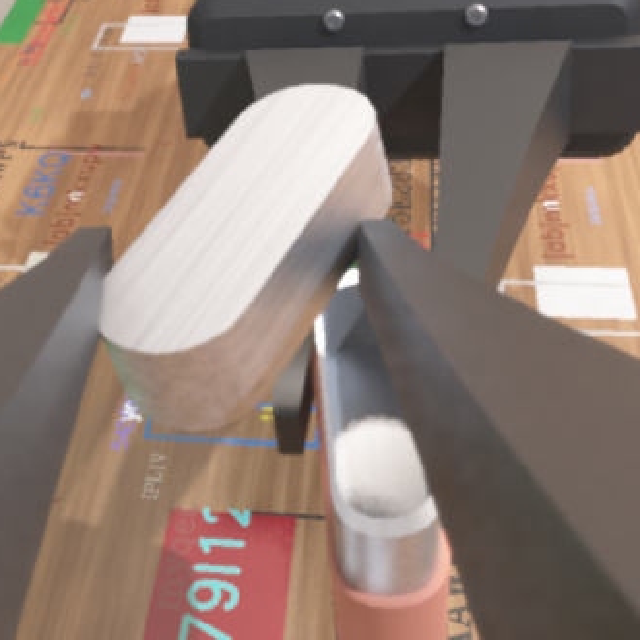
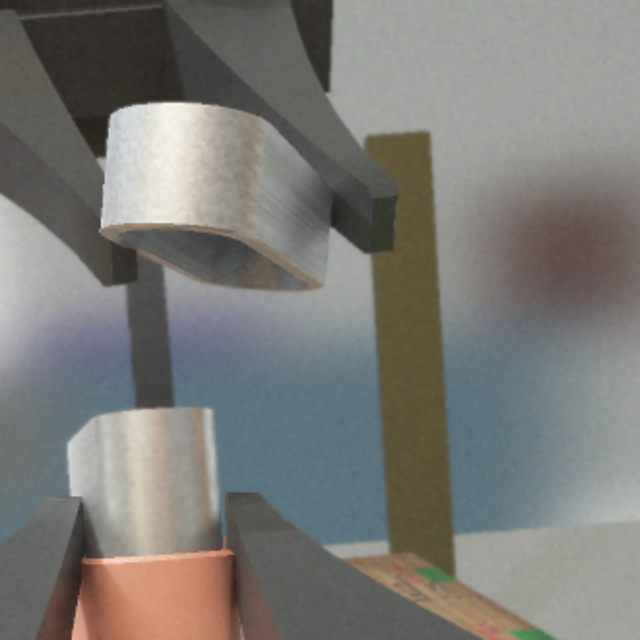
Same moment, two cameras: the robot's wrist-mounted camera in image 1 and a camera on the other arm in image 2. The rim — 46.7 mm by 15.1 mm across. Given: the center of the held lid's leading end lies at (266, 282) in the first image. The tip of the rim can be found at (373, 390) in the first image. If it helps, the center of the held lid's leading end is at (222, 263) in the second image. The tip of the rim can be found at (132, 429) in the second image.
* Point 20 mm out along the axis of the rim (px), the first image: (370, 303)
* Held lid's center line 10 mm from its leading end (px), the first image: (249, 228)
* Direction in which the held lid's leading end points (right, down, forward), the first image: [0.26, 0.76, 0.59]
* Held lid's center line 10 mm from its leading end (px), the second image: (228, 191)
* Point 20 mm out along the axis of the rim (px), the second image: (122, 286)
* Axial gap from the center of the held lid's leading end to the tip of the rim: 22.0 mm
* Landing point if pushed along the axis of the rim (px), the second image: (234, 421)
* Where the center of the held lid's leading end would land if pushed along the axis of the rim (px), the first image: (280, 376)
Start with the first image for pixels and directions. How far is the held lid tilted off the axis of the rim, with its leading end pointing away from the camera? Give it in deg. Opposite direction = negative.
-7
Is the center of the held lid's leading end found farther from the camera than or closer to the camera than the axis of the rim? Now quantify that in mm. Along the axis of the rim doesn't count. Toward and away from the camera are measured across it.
Farther, 3.6 mm
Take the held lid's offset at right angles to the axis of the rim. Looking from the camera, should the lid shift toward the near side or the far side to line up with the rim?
Near side
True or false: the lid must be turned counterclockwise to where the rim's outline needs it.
True
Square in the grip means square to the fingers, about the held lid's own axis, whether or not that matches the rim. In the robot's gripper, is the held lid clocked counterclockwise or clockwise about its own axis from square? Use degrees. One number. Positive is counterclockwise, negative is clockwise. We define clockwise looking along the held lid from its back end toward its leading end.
-32
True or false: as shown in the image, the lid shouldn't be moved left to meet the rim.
True
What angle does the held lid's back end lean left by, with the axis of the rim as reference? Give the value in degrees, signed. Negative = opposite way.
8
